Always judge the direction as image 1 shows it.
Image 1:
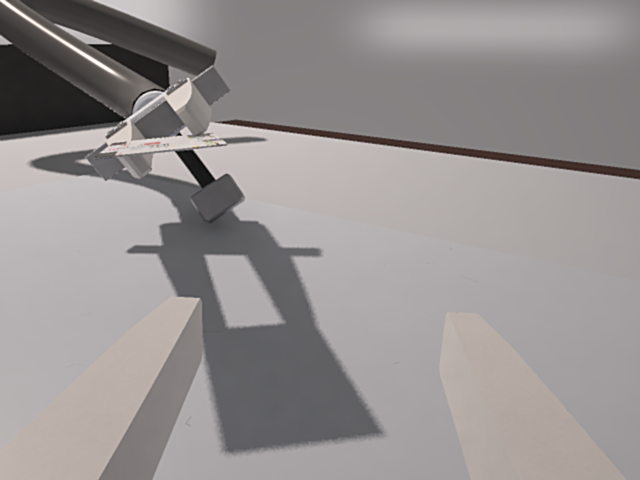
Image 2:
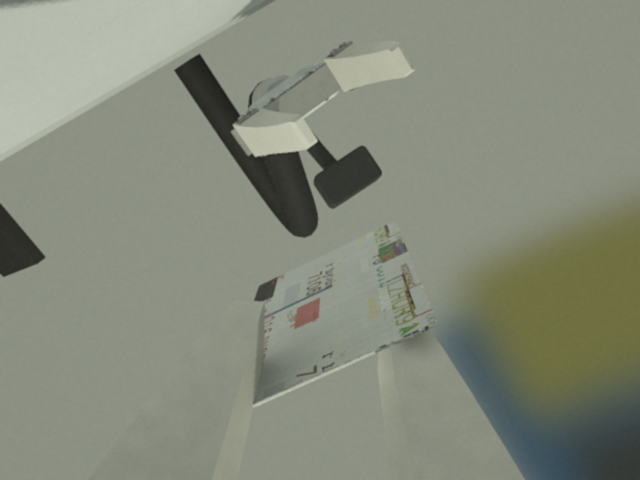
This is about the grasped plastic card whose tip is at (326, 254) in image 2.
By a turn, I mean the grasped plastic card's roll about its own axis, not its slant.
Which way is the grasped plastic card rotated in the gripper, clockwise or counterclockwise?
clockwise
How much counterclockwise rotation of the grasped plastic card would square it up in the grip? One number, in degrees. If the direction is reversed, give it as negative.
30
